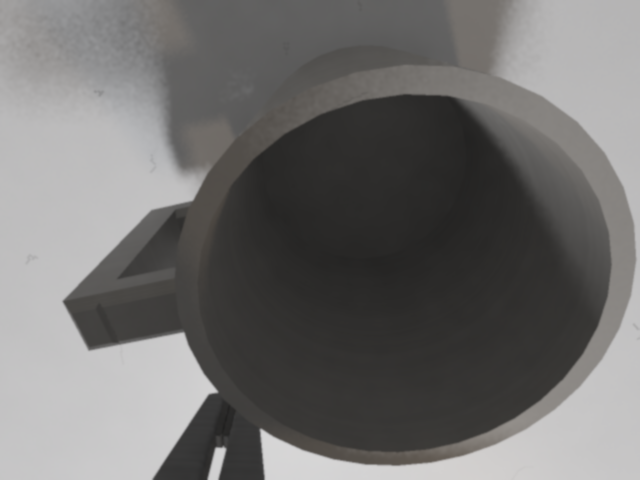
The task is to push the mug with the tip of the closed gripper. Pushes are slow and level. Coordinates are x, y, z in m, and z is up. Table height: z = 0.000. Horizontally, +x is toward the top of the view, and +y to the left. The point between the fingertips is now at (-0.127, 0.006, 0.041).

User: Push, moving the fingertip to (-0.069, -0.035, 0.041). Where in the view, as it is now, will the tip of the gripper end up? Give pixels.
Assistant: (387, 214)

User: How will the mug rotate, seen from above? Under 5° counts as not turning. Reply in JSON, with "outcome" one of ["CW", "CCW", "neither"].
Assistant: {"outcome": "CCW"}

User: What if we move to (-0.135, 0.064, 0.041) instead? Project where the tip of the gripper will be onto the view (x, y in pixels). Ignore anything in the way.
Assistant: (45, 417)

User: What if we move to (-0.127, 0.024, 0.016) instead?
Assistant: (195, 345)
